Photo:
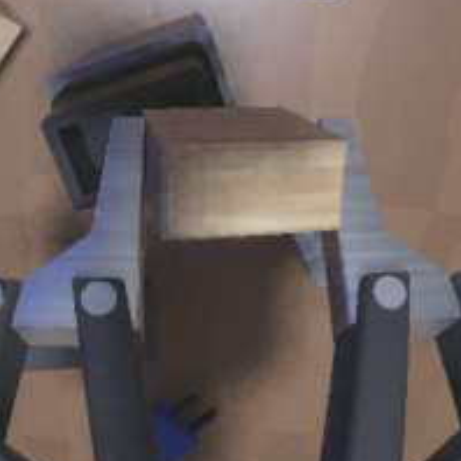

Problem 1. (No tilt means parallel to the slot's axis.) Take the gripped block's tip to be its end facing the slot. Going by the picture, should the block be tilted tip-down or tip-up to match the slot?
tip-up
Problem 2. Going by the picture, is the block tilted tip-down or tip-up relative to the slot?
tip-down
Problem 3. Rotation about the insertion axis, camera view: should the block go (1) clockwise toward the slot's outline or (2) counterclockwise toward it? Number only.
2
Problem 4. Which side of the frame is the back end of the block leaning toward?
Right
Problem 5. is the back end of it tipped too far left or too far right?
right
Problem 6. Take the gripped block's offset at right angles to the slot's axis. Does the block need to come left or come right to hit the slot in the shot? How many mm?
Left, 14.1 mm
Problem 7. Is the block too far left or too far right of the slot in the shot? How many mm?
Right, 14.1 mm
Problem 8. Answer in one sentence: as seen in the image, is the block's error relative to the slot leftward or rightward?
Its error is rightward.
